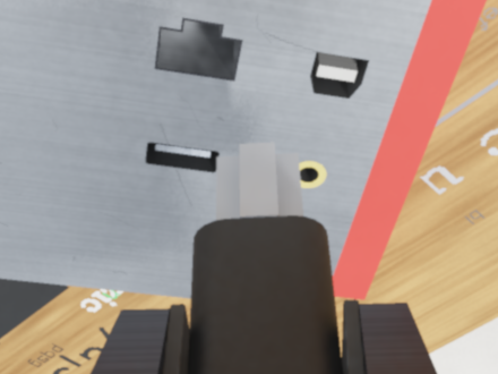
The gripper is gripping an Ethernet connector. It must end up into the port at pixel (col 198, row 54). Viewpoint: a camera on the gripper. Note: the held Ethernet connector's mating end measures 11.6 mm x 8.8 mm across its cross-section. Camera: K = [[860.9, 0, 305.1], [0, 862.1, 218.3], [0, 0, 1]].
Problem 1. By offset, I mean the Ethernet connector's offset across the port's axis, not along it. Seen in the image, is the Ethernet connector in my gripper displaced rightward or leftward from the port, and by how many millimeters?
Rightward, 9.8 mm
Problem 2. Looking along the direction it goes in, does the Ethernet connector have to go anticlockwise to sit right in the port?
No
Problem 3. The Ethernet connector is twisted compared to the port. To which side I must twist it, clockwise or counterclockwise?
Clockwise
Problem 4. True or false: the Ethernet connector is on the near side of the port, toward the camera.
False
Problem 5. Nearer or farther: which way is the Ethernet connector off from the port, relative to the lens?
Farther
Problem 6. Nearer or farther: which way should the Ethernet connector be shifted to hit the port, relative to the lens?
Nearer
